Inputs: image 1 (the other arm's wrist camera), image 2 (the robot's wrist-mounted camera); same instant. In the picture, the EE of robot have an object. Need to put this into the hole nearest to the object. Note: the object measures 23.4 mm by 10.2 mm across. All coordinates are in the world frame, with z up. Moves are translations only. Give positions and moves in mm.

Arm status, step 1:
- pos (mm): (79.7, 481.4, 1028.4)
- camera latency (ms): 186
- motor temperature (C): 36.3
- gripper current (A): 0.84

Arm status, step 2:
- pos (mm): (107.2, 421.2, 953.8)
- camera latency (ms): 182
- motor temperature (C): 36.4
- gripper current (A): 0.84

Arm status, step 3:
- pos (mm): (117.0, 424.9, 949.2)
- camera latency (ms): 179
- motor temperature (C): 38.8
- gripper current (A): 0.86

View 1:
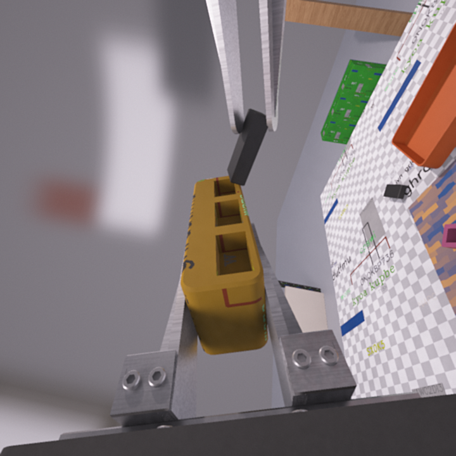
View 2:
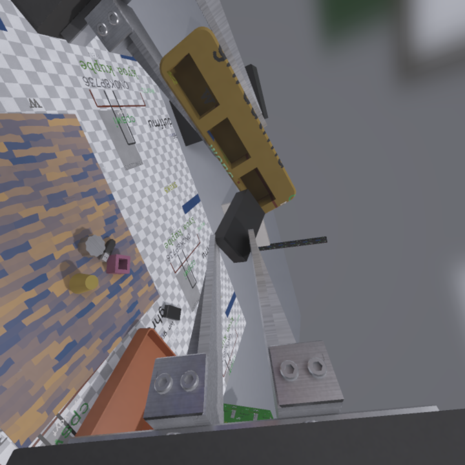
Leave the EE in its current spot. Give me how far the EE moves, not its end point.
(0.0, 0.0, 0.0)
